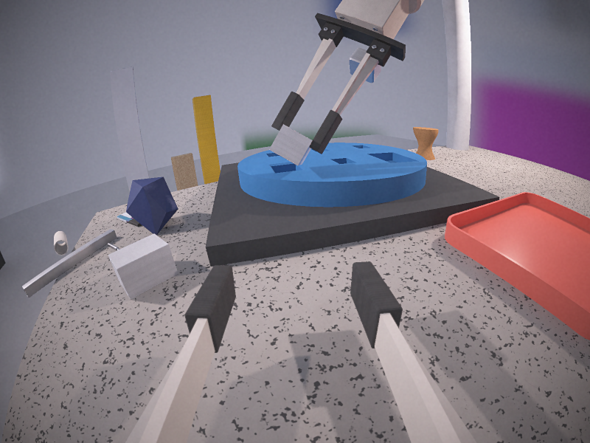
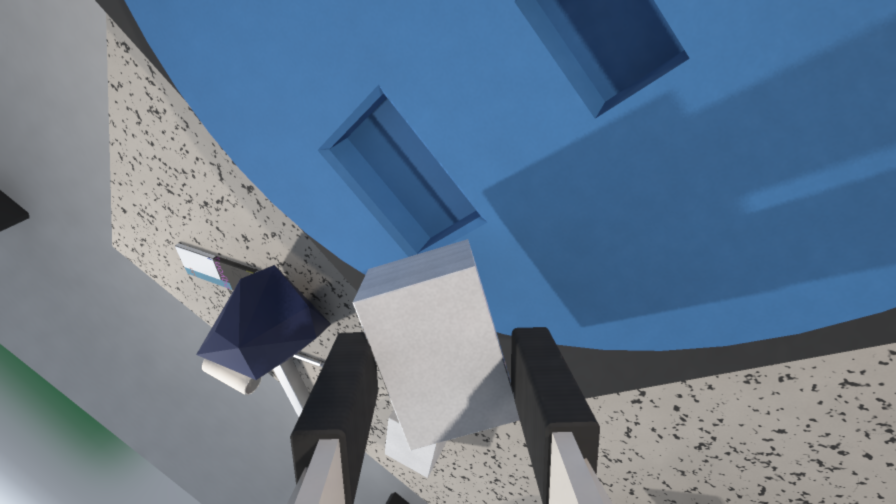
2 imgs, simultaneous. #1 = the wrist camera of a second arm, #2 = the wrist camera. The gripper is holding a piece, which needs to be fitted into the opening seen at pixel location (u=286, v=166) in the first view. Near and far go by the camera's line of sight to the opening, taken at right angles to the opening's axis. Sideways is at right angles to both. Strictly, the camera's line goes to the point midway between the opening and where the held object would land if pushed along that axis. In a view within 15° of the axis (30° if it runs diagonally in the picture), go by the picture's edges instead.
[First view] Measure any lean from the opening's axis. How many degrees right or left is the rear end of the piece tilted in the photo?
34° right.
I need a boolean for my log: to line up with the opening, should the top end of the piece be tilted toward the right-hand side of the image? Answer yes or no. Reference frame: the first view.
no
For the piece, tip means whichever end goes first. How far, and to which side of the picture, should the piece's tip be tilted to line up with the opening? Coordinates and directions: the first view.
34° to the right
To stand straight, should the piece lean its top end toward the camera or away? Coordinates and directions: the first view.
toward
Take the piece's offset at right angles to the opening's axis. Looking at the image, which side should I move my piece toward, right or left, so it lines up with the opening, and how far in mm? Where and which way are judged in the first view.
Left, 1 mm
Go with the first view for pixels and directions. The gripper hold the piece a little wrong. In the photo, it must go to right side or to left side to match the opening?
Left side
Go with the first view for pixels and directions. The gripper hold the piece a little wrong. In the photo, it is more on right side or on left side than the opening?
Right side
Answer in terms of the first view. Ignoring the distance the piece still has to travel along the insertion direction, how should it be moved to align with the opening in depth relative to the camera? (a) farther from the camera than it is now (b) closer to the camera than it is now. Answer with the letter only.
a
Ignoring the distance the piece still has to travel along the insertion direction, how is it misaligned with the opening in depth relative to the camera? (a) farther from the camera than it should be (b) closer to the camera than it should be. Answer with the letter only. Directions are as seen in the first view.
b
